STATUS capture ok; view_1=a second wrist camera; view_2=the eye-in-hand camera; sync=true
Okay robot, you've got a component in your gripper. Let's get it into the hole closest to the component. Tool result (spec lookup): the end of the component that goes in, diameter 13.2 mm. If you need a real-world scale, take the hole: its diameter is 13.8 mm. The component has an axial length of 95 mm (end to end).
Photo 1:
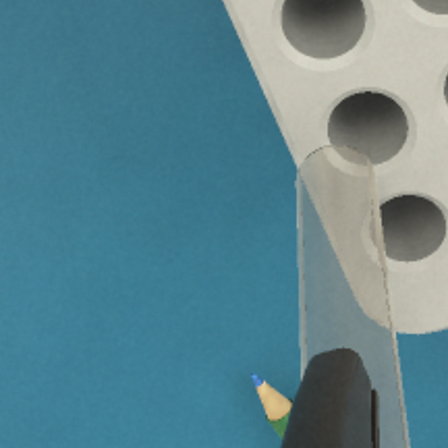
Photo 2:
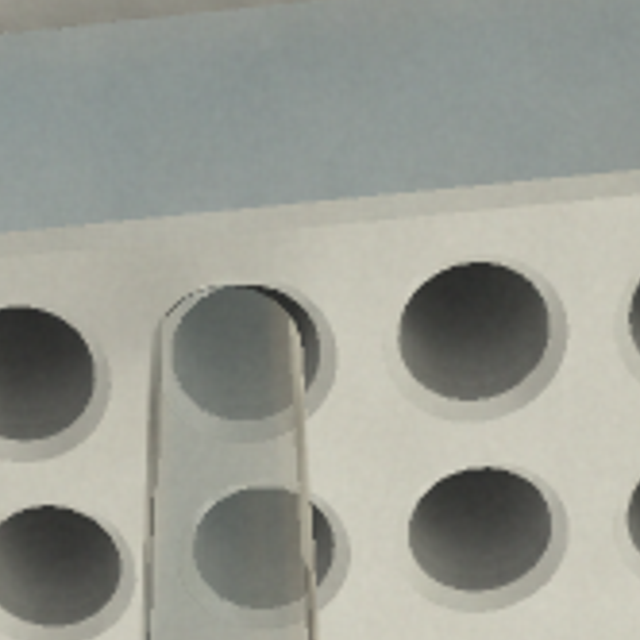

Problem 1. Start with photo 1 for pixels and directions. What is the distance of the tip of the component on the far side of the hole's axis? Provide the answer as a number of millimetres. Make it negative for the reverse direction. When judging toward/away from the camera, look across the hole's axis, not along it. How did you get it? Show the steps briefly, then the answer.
Photo 1: tip at (335, 178), hole at (367, 133)
Photo 2: tip at (225, 348), hole at (245, 361)
Let g be the gap along the axis, d the offset away from photo 1's camera, and s the offset to the right in photo 1
s ≈ -5.3 mm
In photo 1 it looks 7.2 mm out along the axis: 0.44 g + 0.9 d + 0.02 s = 7.2
In photo 2 it looks -1.1 mm out along the axis: 0.45 g - 0.27 d + 0.85 s = -1.1
Solving: g = 9.6 mm, d = 3.4 mm
Answer: 3.4

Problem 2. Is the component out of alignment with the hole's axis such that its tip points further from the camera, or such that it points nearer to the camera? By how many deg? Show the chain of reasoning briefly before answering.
Tip at (335, 178)
30 mm back along its center line: (343, 273)
If it were straight, that would be at (332, 275)
The difference has a component of 2.9 px nearer to the camera
At about 5.74 px/mm, that's 2.9 / 5.74 = 0.5 mm
Its rear end leans asin(0.5 / 30) = 1° that way, so its tip points further from the camera
Answer: further, 1°

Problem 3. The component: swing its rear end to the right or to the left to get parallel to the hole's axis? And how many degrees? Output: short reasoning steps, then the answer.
Tip at (335, 178)
30 mm back along its center line: (343, 273)
If it were straight, that would be at (332, 275)
The difference has a component of 10.1 px to the right
At about 6.76 px/mm, that's 10.1 / 6.76 = 1.5 mm
Its rear end leans asin(1.5 / 30) = 3° that way, so its tip points to the left
Answer: left, 3°
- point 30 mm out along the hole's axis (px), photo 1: (368, 222)
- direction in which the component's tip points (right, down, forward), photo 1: [-0.02, -0.61, 0.79]
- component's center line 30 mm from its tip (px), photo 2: (228, 542)
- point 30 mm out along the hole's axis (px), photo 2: (249, 529)
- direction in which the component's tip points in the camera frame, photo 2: [0.03, -0.66, 0.75]
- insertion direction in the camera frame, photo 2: [0.03, -0.62, 0.78]
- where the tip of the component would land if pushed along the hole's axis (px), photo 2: (225, 300)
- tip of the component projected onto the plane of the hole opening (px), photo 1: (336, 151)
